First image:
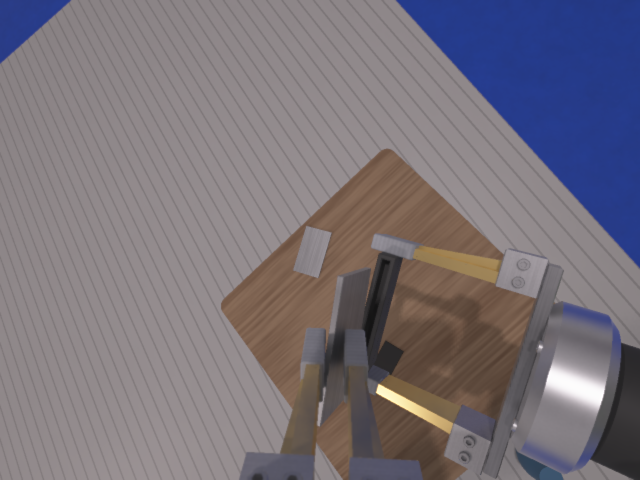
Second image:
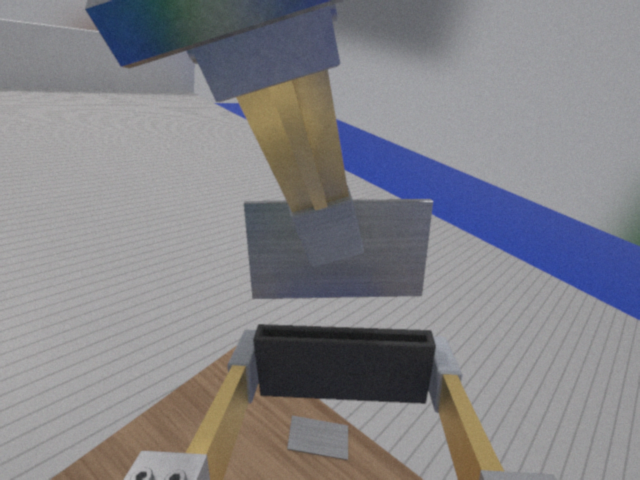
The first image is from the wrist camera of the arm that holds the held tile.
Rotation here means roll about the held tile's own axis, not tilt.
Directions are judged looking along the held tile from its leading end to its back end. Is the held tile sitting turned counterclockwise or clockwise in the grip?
counterclockwise

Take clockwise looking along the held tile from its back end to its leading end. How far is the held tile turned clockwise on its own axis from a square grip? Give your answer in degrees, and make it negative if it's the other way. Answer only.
8

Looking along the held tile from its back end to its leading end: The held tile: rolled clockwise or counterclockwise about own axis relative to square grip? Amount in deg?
8° clockwise

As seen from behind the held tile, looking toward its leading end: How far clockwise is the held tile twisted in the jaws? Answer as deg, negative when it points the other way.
8
